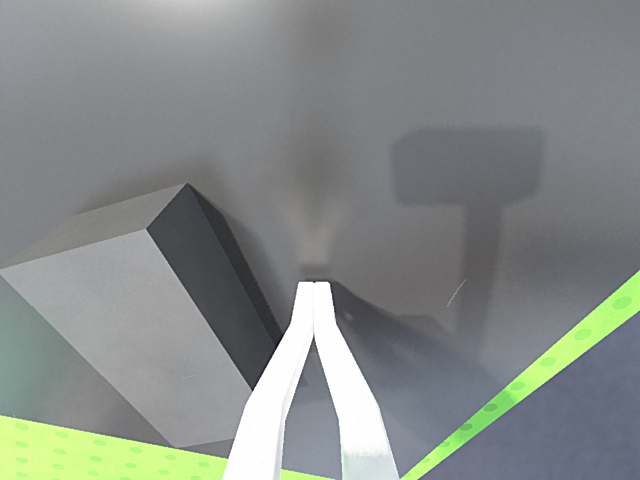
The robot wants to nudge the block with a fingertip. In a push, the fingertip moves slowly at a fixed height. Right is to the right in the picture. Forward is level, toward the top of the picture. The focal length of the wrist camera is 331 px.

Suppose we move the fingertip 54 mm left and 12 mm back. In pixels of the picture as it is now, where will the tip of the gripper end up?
[212, 307]

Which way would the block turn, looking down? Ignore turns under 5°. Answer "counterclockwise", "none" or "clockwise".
none
